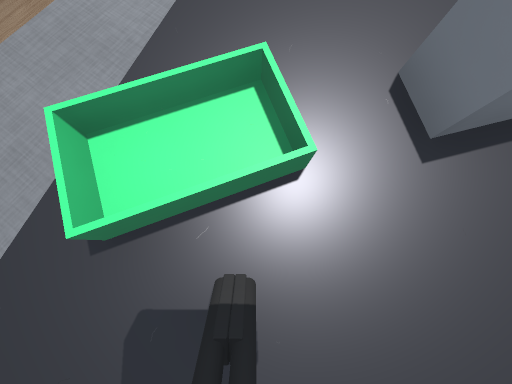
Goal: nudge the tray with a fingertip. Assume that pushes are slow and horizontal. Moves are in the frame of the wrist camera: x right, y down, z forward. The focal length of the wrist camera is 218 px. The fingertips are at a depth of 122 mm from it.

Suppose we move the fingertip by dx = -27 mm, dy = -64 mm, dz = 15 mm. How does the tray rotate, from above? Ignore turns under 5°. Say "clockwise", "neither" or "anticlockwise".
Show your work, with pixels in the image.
The push goes from (235, 286) to (195, 172).
In the image, it goes mostly up.
The center of mass is at (188, 143).
The push's line passes through the center of mass.
Pushing up, through the center of mass, slides it with almost no turn.
Answer: neither

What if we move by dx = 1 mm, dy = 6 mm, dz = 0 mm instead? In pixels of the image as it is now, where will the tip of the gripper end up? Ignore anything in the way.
(236, 296)
